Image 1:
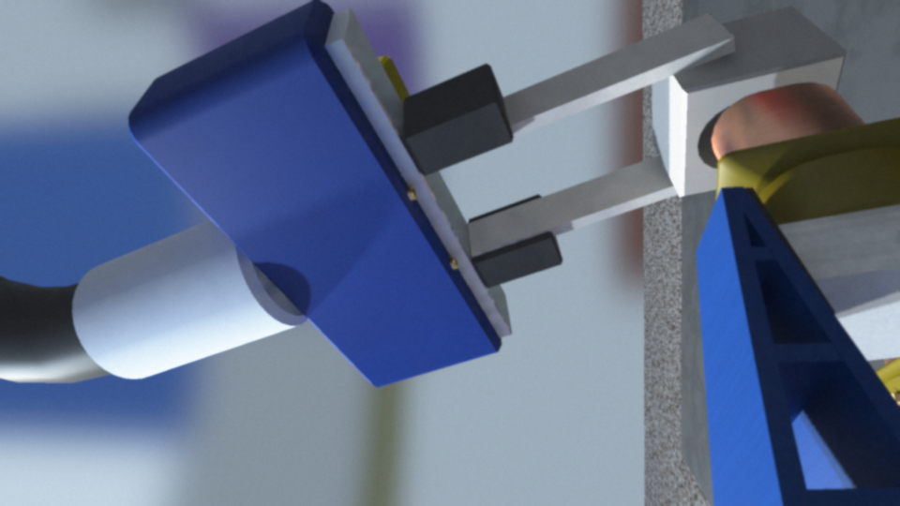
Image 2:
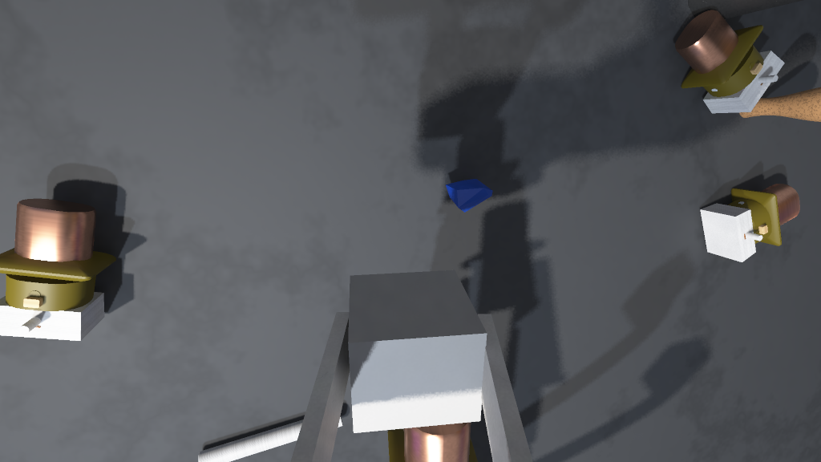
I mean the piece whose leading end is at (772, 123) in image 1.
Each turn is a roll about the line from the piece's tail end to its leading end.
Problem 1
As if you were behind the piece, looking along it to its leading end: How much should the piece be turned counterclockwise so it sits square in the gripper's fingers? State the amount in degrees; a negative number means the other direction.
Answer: -15
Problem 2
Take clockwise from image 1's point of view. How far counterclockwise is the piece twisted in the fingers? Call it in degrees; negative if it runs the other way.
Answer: 15
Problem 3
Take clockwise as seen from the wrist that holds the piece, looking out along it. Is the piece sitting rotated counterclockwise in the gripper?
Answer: Yes
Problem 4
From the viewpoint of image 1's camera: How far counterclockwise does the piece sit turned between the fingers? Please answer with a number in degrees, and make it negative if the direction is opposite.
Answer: 15
